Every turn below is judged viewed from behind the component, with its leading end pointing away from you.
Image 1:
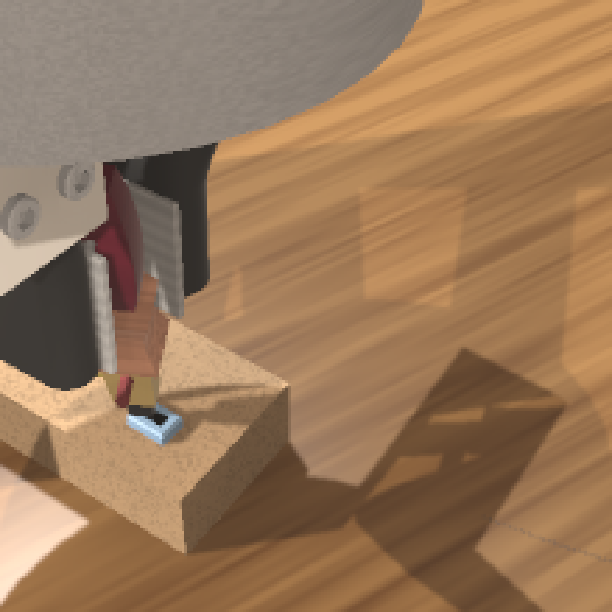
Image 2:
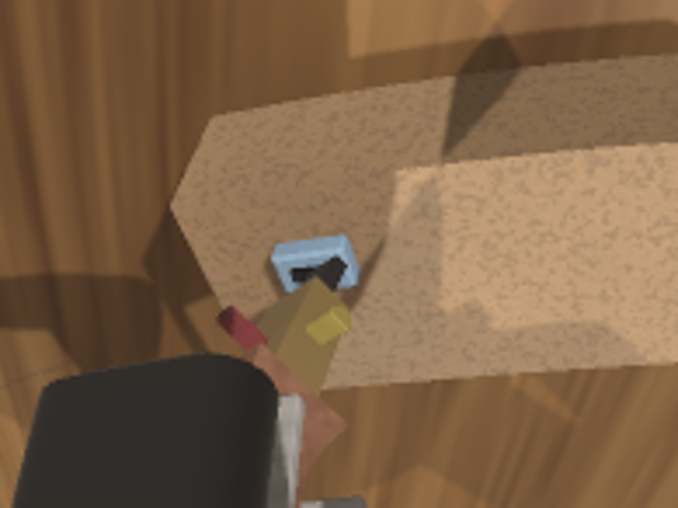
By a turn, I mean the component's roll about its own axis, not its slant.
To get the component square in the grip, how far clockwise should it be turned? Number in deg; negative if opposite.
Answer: +29
